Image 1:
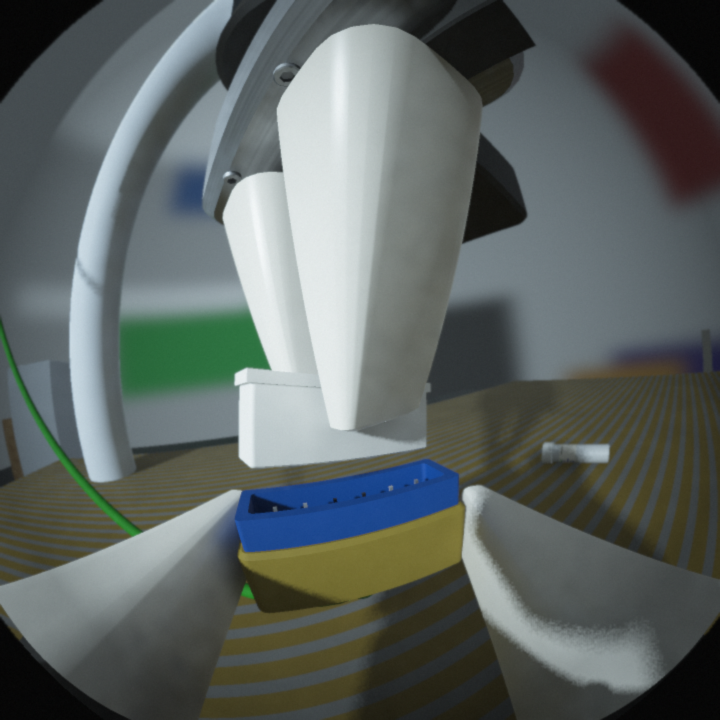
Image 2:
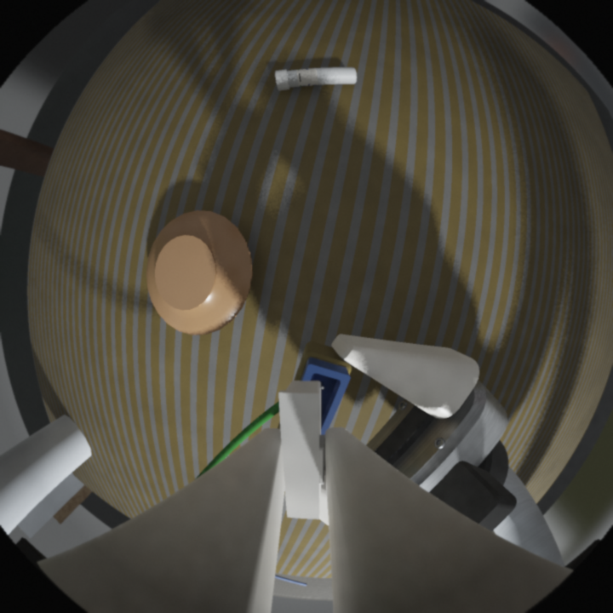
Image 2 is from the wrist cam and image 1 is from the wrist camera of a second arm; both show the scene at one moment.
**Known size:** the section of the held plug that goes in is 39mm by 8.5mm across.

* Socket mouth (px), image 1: (348, 489)
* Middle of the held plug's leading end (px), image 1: (345, 456)
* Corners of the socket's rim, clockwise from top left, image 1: (250, 493), (424, 462), (446, 474), (247, 514)
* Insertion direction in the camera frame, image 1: [0.09, 1.00, -0.02]
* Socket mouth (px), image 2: (307, 427)
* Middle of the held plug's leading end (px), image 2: (307, 440)
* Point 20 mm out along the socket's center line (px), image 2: (305, 468)
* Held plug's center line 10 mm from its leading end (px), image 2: (303, 457)
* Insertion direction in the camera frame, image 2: [0.03, -0.09, 1.00]
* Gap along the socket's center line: 7.3 mm
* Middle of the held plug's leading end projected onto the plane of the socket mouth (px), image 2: (307, 427)
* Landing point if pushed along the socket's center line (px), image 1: (349, 489)
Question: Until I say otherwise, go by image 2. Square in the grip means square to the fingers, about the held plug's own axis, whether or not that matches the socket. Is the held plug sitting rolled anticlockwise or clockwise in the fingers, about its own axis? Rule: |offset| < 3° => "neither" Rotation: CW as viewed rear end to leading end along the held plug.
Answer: neither
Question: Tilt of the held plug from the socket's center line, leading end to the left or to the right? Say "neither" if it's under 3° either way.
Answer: Right
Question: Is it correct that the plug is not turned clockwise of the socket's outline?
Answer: Yes
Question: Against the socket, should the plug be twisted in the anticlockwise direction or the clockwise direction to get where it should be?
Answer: clockwise
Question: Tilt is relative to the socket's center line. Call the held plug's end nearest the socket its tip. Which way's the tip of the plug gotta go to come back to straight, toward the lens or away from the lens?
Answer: Toward
